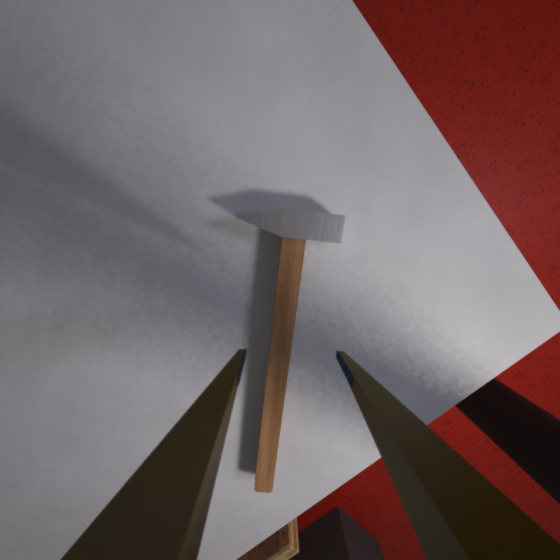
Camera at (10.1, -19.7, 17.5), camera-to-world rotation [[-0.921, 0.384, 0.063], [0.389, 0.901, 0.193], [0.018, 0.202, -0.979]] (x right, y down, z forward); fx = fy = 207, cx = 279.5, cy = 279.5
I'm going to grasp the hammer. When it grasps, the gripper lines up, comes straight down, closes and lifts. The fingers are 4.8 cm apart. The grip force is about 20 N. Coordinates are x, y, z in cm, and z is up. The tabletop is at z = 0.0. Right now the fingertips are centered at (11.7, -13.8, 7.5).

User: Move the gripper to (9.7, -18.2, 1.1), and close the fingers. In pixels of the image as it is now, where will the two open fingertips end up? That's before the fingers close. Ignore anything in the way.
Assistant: (258, 251) and (318, 253)

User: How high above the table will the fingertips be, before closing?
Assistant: 1.1 cm

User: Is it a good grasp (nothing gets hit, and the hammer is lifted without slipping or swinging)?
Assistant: Yes.
